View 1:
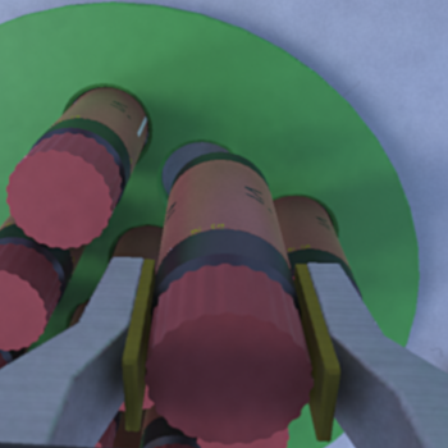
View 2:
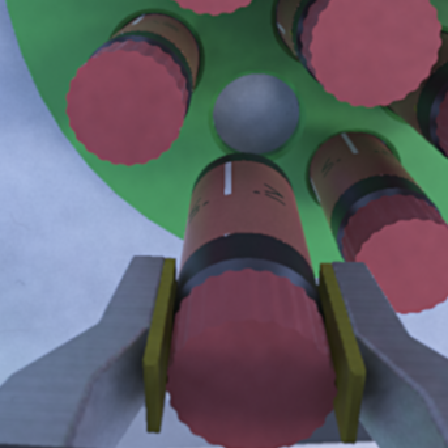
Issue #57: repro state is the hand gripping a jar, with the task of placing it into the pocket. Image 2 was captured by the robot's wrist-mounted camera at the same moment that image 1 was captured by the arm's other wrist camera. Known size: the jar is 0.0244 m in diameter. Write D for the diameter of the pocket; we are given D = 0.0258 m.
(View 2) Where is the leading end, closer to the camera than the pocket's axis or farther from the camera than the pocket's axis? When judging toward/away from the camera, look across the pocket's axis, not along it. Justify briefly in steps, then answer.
View 2: leading end at (241, 196), pocket at (256, 118)
View 1: leading end at (219, 195), pocket at (201, 182)
Let g be the gap along the axis, d the offset away from view 2's camera, and s the offset to the right in view 2
s ≈ -6.8 mm
In view 2 it looks 17.7 mm out along the axis: 0.29 g + 0.95 d + 0.07 s = 17.7
In view 1 it looks 2.8 mm out along the axis: 0.39 g - 0.9 d + 0.2 s = 2.8
Solving: g = 32.2 mm, d = 9.3 mm
Answer: Farther
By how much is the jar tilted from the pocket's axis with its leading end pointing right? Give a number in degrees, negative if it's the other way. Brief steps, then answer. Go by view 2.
Leading end at (241, 196)
50 mm back along its center line: (247, 327)
If it were straight, that would be at (253, 327)
The difference has a component of 5.6 px left
At about 6.32 px/mm, that's 5.6 / 6.32 = 0.9 mm
Its tail end leans asin(0.9 / 50) = 1° that way, so its leading end points right
Answer: 1
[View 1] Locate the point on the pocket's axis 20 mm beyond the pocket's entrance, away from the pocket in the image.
(199, 210)
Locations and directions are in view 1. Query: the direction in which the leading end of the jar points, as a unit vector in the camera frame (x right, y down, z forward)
[0.08, -0.36, 0.93]
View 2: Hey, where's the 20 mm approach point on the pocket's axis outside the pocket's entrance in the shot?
(261, 140)
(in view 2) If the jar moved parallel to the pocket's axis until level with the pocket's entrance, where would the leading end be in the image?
(238, 151)
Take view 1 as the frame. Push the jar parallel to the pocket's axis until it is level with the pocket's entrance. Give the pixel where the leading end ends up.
(219, 152)
